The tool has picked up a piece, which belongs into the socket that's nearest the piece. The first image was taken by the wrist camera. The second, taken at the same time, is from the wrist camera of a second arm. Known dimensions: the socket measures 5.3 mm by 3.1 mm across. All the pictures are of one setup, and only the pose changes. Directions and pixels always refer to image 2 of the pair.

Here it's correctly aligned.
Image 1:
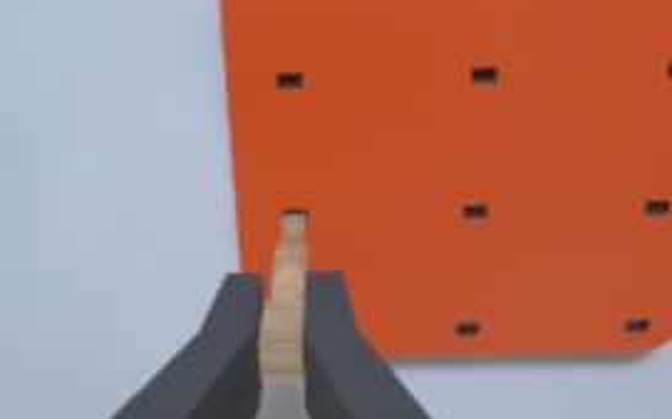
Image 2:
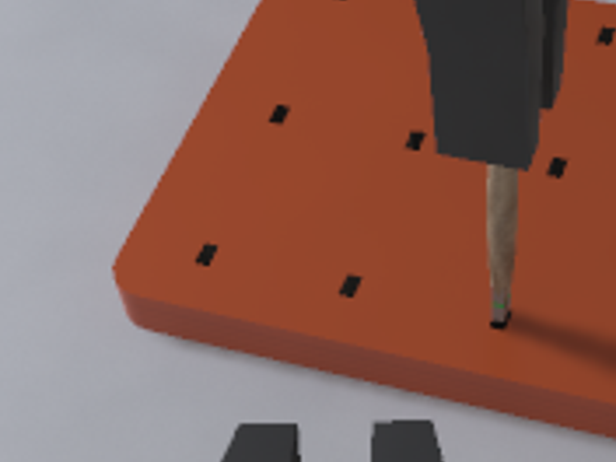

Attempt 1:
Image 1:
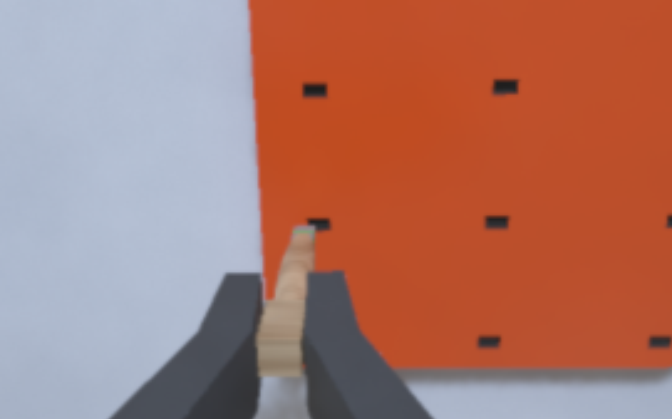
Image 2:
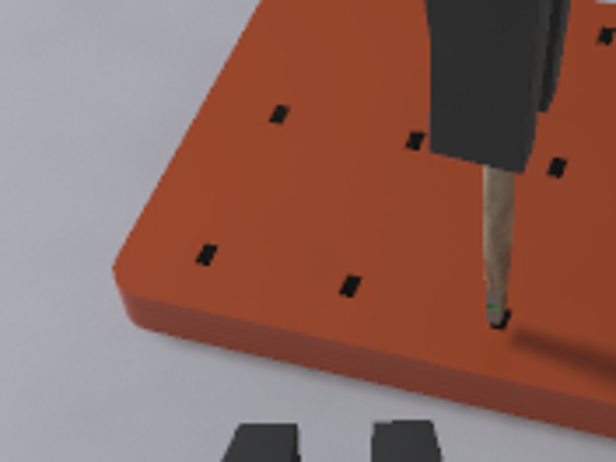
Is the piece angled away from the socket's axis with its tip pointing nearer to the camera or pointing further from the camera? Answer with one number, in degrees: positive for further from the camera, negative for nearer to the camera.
0

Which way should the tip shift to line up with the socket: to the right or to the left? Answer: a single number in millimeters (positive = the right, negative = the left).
1
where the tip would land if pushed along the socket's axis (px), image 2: [496, 330]
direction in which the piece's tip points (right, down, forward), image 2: [0.06, 0.52, 0.85]

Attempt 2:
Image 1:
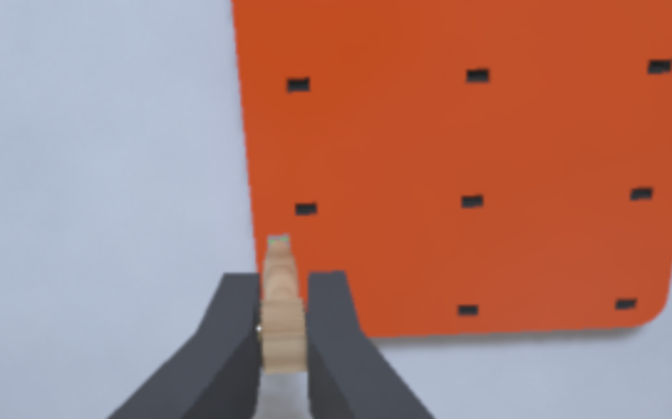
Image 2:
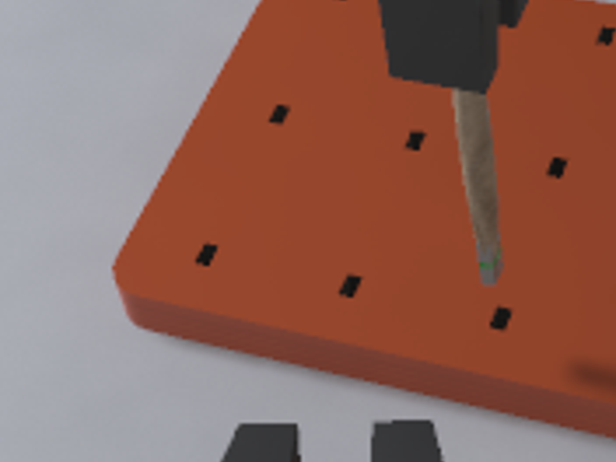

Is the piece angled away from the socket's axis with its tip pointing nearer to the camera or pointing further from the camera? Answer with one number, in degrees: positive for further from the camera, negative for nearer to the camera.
-6

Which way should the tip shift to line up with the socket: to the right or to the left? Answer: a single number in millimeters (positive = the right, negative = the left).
2
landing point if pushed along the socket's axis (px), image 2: [492, 342]
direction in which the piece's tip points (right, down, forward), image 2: [0.15, 0.60, 0.78]

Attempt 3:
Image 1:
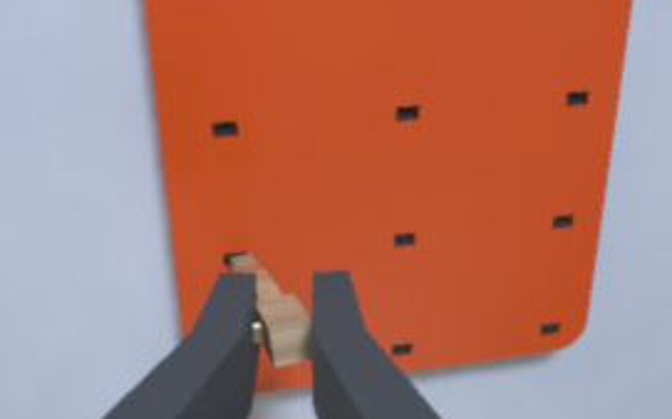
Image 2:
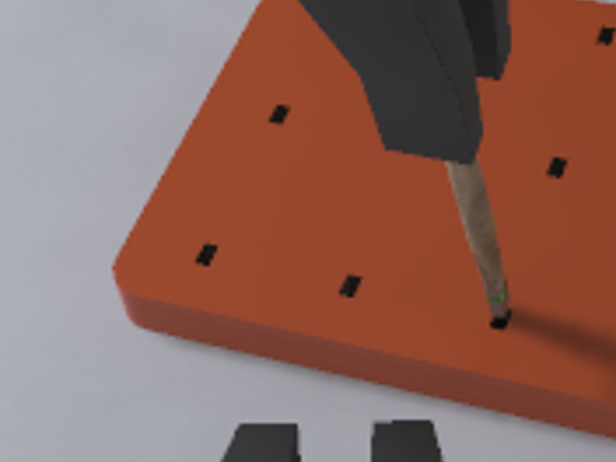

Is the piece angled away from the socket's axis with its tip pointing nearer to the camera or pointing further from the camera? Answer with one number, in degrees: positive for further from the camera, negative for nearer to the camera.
-3

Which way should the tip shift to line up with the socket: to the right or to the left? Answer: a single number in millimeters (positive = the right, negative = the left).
0
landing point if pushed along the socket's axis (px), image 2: [501, 313]
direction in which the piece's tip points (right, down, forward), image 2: [0.25, 0.55, 0.80]

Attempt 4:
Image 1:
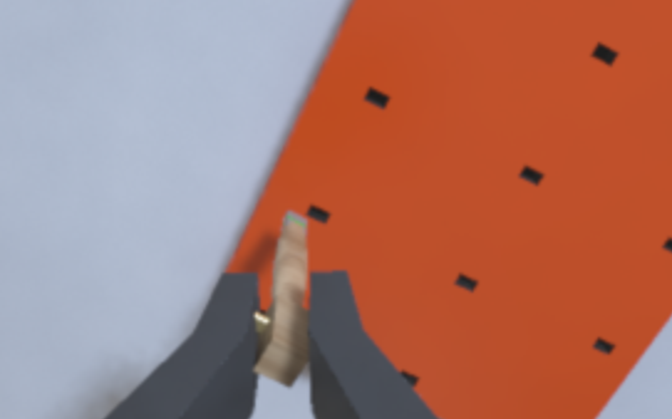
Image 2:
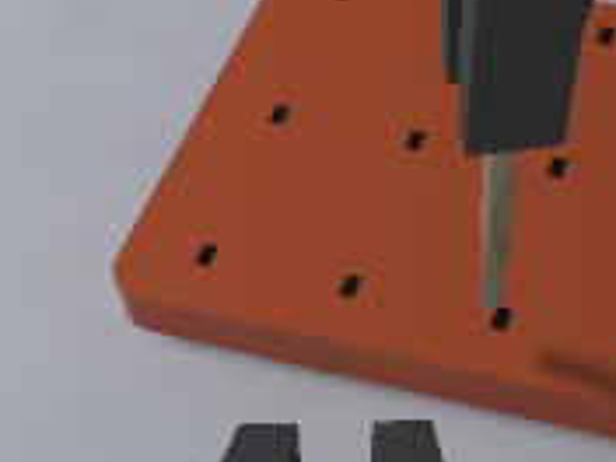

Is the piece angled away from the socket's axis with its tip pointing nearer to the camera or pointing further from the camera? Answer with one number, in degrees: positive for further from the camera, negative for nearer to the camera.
0

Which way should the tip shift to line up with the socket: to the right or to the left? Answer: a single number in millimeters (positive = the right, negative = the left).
2
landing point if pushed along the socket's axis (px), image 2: [491, 342]
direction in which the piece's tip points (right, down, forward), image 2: [0.02, 0.51, 0.86]

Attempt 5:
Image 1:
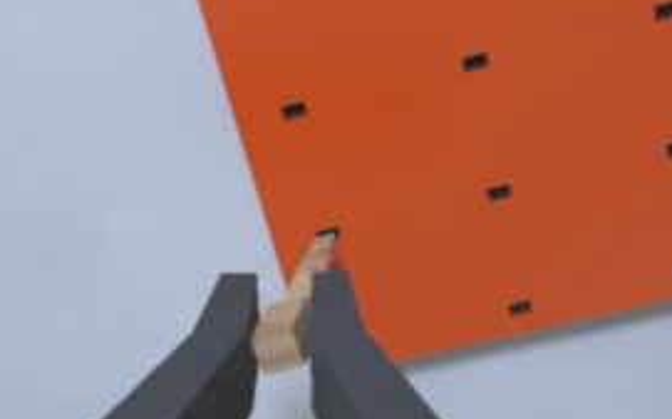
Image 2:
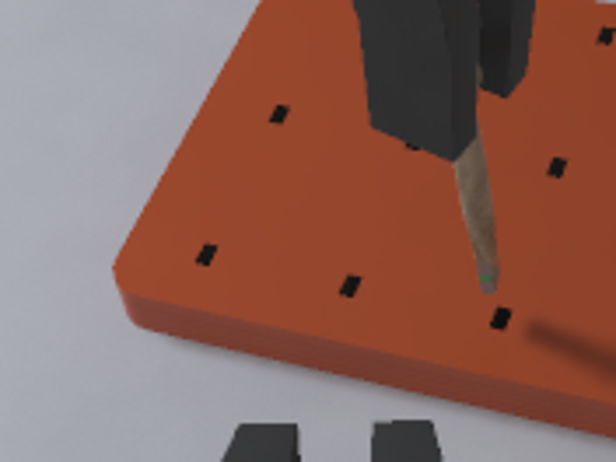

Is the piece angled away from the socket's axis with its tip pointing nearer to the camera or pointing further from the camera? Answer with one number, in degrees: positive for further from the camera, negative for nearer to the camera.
3

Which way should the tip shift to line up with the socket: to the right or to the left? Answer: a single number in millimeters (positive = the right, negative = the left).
2
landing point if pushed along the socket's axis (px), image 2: [491, 316]
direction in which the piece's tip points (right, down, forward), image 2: [0.17, 0.46, 0.87]
